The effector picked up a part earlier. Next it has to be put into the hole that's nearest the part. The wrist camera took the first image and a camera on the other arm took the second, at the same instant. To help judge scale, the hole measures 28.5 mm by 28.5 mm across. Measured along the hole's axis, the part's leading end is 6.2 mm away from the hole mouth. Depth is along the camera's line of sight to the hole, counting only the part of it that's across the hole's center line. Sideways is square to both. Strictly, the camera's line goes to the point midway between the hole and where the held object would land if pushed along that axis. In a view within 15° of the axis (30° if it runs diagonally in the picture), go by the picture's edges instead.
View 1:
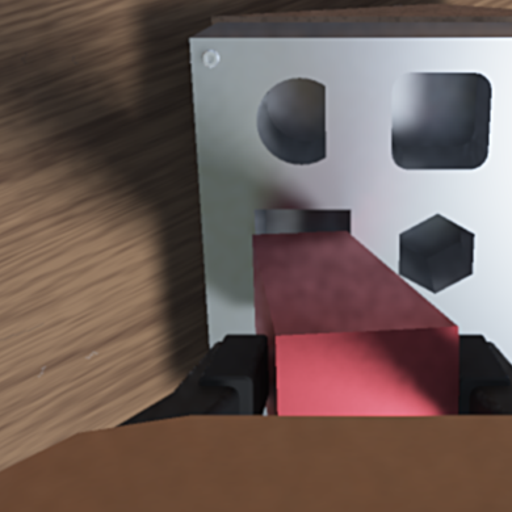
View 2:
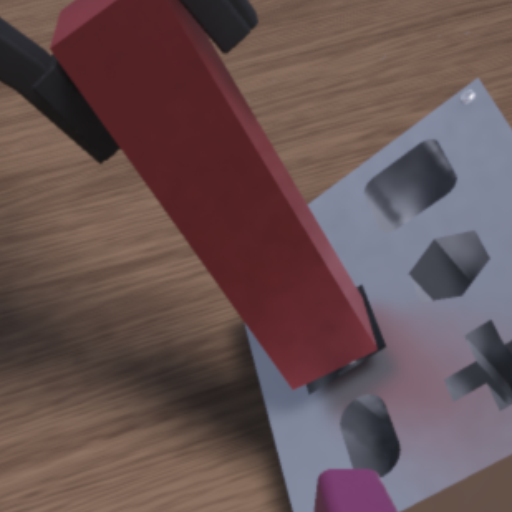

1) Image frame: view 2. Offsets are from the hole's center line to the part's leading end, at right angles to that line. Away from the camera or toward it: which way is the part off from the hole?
toward
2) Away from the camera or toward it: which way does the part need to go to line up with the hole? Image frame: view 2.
away
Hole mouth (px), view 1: (303, 254)
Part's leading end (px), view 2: (328, 343)
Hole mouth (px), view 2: (335, 339)
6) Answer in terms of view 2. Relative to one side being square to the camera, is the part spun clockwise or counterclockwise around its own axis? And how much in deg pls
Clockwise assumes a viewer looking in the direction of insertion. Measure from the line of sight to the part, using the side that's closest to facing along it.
12° clockwise
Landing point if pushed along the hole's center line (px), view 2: (338, 352)
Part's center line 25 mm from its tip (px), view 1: (309, 296)
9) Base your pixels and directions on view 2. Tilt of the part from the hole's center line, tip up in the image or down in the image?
Down
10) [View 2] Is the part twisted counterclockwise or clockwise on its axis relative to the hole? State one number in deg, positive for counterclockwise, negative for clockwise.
0
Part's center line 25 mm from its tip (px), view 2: (290, 285)
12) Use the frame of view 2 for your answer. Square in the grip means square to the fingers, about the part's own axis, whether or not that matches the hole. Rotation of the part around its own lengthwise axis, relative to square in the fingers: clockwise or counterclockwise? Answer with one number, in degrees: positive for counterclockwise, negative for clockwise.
1
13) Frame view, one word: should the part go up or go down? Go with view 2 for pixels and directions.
up
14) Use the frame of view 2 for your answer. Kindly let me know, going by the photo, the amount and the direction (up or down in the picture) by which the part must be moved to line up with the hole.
Up, 2.5 mm
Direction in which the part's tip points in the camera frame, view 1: [-0.15, -0.13, 0.98]
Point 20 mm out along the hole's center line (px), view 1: (299, 279)
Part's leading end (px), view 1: (300, 279)
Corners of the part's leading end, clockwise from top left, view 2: (283, 337), (362, 297), (377, 349), (292, 390)
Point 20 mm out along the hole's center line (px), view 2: (300, 307)
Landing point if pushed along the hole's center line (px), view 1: (302, 271)
